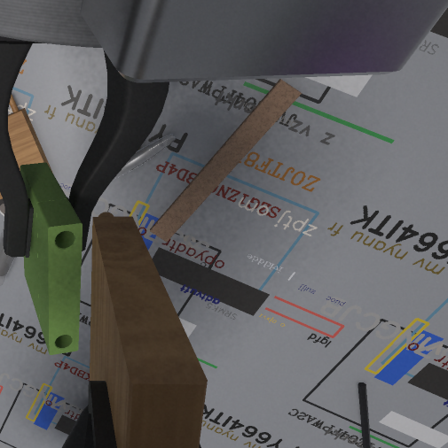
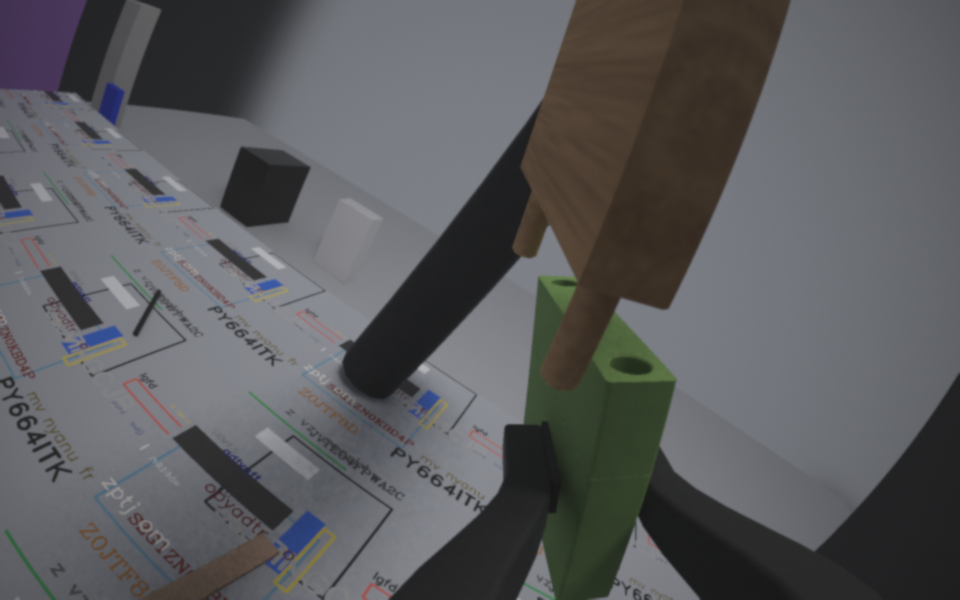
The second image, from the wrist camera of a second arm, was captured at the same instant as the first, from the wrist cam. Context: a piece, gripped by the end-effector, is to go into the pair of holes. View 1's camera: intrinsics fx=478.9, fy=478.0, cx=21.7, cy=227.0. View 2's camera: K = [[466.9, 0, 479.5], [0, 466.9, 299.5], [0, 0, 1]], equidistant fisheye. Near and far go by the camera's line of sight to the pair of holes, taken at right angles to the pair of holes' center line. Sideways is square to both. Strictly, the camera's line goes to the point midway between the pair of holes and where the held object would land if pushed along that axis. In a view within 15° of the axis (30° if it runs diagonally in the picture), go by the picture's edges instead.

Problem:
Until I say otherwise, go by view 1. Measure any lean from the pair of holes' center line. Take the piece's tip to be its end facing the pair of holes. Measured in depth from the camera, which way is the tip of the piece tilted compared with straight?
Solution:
Away from the camera

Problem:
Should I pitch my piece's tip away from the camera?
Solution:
No.

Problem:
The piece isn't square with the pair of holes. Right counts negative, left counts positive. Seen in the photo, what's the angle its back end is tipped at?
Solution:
9°

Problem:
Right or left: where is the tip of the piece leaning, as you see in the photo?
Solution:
right

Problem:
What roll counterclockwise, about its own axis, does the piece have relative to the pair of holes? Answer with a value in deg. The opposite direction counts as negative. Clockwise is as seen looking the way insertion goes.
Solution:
-1

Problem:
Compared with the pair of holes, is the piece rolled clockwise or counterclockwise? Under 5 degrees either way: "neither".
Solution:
neither

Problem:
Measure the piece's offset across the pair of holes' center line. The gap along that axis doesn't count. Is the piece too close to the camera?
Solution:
Yes.

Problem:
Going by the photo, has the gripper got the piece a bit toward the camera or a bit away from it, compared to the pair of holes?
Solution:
A bit toward the camera, 1.6 mm.
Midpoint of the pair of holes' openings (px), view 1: (64,294)
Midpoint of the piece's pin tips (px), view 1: (103,281)
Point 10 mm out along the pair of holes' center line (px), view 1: (72,314)
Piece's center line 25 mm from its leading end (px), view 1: (113,326)
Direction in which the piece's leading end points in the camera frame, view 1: [0.06, -0.36, 0.93]
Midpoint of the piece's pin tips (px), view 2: (537,302)
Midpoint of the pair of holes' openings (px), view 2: (590,314)
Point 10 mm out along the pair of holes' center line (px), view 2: (597,260)
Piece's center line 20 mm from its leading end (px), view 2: (581,185)
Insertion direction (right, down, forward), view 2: [-0.05, 0.95, 0.31]
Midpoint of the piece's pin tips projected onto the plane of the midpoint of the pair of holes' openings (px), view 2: (534,325)
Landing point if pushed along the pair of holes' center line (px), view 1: (99,274)

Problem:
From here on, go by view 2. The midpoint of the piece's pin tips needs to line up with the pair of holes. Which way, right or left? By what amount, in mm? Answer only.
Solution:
9.4 mm right

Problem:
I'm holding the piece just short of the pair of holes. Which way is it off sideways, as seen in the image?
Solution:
Left.
